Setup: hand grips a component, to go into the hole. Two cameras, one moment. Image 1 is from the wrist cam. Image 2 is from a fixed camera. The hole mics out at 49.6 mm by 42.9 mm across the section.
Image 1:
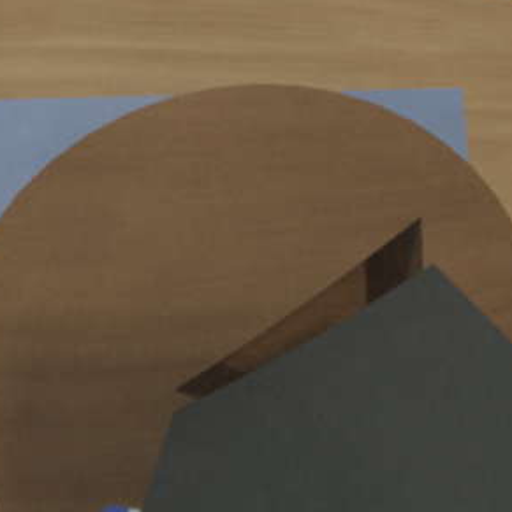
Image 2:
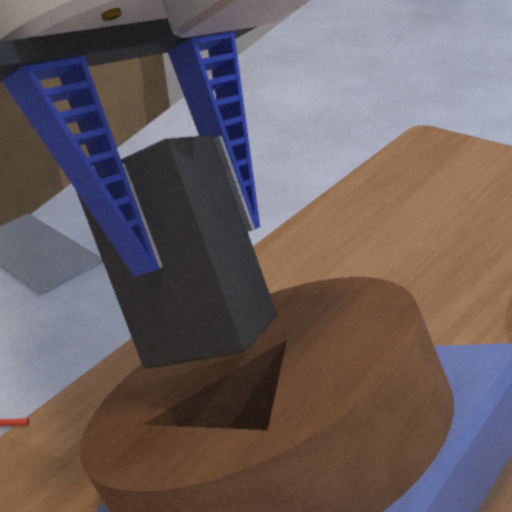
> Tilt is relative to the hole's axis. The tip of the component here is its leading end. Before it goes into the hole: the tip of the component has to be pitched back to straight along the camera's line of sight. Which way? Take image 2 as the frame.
Away from the lens
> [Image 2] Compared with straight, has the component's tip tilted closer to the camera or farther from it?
Closer to the camera.
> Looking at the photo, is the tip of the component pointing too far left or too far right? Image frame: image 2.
It's pointing too far left.
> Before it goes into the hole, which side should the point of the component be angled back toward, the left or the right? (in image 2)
It should be angled back toward the right.
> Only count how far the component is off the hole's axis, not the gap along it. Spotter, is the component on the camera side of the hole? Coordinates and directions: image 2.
No
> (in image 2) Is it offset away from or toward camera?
Away
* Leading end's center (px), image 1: (344, 404)
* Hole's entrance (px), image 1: (347, 368)
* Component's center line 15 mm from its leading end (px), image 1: (358, 463)
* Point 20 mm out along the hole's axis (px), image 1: (397, 414)
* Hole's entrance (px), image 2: (231, 395)
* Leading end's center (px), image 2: (222, 346)
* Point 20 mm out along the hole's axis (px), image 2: (200, 335)
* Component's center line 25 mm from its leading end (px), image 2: (190, 261)
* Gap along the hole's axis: 13.1 mm
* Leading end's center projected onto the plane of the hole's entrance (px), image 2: (241, 385)
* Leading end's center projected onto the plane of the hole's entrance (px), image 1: (318, 374)
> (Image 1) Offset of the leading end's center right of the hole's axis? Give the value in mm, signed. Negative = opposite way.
-5.1
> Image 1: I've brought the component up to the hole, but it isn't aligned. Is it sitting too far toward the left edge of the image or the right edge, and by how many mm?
The left edge, 5.1 mm
